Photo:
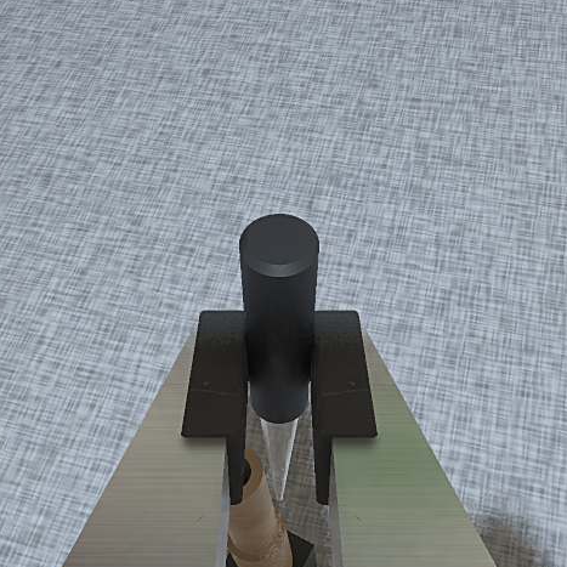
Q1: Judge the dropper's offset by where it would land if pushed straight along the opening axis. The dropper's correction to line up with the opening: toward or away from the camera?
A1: Away
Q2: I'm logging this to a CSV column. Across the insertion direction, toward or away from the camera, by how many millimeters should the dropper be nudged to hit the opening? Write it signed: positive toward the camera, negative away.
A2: -9.4
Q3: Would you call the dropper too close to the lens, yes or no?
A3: Yes
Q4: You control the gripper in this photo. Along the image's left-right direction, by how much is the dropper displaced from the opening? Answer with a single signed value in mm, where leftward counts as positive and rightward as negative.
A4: -8.5 mm
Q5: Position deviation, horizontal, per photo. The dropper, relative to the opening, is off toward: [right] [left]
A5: Right
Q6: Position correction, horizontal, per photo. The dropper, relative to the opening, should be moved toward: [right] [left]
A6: Left
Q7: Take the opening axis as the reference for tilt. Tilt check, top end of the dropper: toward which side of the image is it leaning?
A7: Right
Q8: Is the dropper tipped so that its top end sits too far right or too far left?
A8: right
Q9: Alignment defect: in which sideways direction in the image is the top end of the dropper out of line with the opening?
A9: Right
